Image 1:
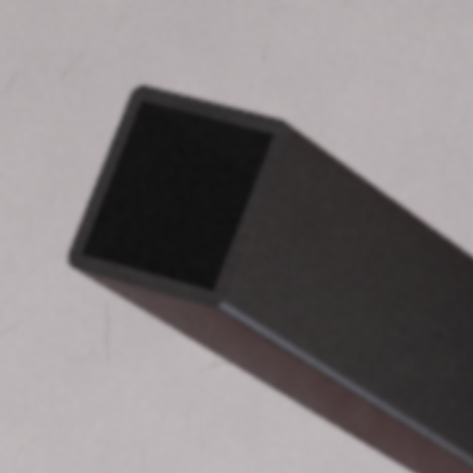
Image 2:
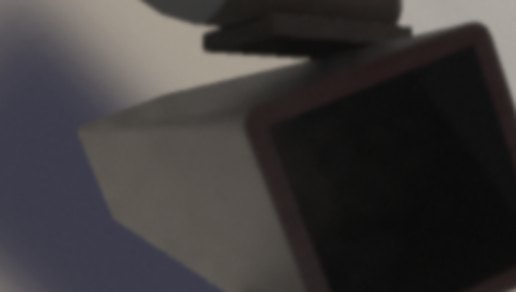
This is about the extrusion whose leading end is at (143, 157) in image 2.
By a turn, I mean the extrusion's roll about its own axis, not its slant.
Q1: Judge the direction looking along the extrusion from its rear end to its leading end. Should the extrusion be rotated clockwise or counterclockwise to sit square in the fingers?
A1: Clockwise

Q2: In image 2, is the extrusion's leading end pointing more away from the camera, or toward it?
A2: Away

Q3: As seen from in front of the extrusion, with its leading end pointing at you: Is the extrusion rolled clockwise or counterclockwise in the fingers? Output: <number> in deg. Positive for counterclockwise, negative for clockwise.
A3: -21

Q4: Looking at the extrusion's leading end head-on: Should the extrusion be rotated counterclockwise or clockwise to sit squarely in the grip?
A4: Counterclockwise
